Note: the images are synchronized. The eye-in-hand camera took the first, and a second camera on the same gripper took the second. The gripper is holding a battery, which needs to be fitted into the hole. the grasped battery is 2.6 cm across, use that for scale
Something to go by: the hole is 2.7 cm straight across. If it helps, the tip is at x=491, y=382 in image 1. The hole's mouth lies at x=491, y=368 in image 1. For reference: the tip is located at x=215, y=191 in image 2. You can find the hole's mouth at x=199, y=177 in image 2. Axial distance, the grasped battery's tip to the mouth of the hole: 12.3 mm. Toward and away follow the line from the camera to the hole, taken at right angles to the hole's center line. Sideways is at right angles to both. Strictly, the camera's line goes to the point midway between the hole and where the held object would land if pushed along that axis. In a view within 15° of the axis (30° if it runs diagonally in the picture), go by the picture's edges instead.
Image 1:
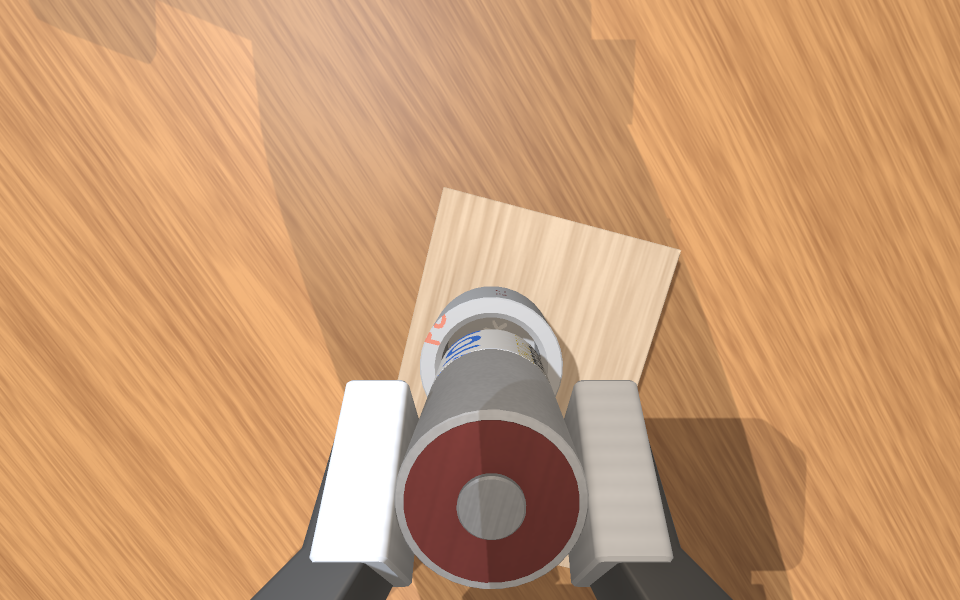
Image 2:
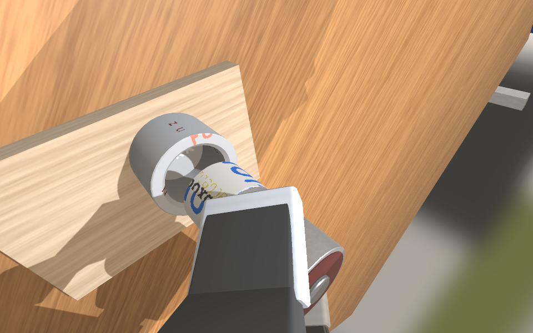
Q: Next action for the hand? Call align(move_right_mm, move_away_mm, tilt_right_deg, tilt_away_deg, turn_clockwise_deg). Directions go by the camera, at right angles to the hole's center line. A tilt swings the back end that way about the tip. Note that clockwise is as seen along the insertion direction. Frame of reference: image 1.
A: align(0.0, 0.4, 0, 0, 0)
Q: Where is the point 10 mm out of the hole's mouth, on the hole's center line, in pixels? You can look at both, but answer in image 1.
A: x=491, y=380
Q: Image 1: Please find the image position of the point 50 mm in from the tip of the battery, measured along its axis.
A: x=491, y=503
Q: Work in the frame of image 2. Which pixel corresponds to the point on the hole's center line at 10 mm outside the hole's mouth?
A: x=212, y=189
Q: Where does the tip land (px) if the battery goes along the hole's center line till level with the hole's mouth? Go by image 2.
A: x=200, y=176
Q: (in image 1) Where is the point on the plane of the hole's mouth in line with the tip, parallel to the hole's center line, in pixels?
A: x=491, y=367
